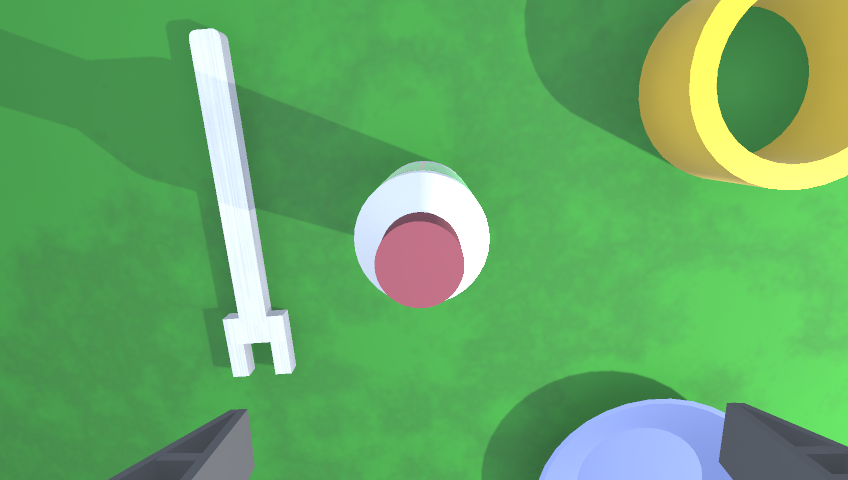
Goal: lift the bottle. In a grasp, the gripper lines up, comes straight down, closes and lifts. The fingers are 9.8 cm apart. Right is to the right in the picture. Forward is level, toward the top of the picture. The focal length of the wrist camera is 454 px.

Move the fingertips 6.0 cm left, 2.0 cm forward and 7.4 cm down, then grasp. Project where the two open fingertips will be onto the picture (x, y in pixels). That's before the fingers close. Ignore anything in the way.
[158, 255] and [430, 250]

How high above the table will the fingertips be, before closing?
9.4 cm

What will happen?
A finger hits the bottle on the way in.
